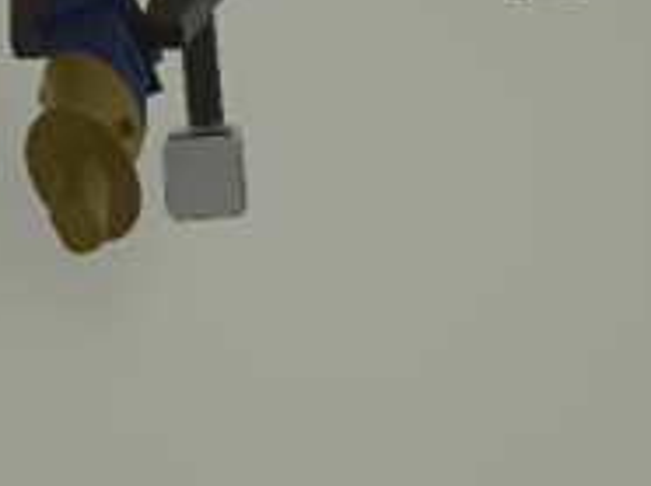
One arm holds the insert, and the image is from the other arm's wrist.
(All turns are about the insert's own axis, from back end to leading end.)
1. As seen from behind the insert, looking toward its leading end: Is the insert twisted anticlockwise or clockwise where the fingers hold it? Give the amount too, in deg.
16.3° clockwise

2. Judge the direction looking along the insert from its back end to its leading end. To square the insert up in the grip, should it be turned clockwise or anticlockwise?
Anticlockwise

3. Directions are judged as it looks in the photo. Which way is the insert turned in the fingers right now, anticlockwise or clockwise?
Anticlockwise
